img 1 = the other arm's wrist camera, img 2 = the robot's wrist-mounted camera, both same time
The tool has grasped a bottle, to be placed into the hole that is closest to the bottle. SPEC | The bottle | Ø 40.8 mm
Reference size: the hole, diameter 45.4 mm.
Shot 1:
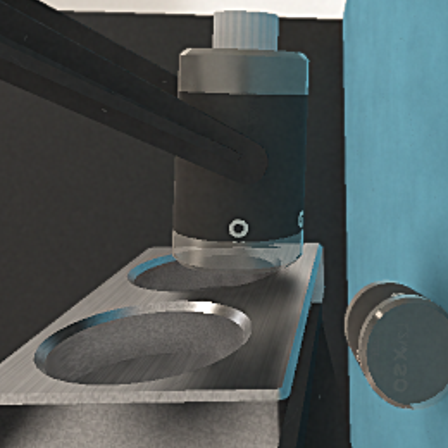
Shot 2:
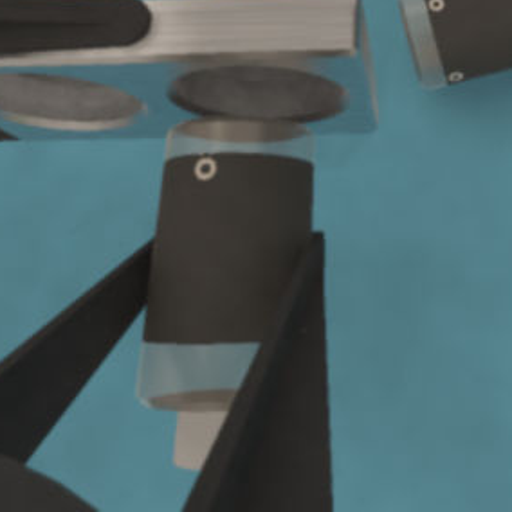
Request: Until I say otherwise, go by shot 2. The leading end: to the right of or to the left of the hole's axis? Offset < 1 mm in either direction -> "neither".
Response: left

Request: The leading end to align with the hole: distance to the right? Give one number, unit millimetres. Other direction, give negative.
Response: 4.0

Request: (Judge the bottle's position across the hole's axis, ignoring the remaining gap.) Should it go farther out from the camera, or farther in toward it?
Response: Farther in toward the camera, 13.6 mm.

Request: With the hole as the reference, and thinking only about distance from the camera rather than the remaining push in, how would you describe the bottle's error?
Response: Further from the camera than the target

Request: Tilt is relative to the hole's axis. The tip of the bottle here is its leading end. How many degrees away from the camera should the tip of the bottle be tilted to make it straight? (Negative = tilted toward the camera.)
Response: 4°

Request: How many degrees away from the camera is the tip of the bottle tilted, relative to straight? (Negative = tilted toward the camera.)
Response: -4°
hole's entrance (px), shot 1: [205, 267]
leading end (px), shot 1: [237, 257]
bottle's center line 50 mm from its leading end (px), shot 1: [243, 98]
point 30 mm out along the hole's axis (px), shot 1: [202, 175]
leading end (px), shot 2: [243, 130]
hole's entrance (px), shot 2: [260, 99]
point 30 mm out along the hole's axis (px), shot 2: [250, 215]
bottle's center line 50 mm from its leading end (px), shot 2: [228, 329]
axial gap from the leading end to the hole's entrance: 4.9 mm
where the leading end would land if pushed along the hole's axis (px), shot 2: [244, 113]
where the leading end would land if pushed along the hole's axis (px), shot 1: [238, 272]
